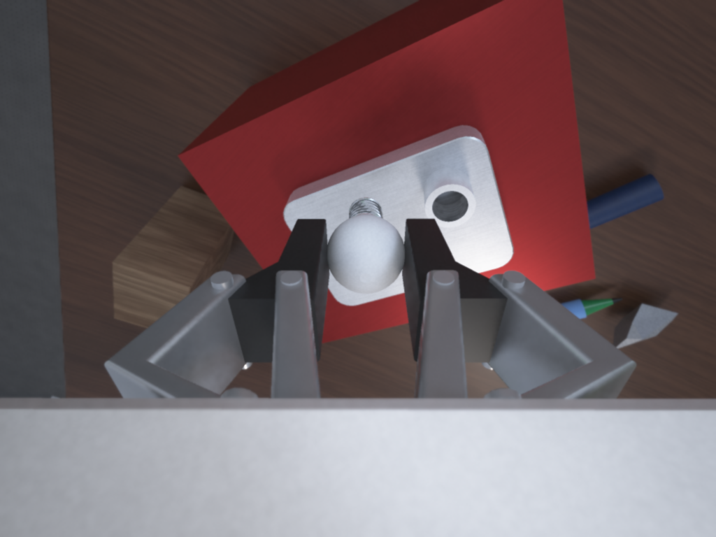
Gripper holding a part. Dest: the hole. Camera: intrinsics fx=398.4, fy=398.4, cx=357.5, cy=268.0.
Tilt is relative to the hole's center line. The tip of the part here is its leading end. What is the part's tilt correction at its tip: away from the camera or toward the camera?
The tip needs 3° toward the camera.

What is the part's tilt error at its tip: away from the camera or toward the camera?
The tip is off by 3° away from the camera.

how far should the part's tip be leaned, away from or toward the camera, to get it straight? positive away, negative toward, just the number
-3°

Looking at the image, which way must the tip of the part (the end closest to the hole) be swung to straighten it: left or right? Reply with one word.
right

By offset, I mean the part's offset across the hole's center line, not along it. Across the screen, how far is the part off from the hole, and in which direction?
29.6 mm to the left
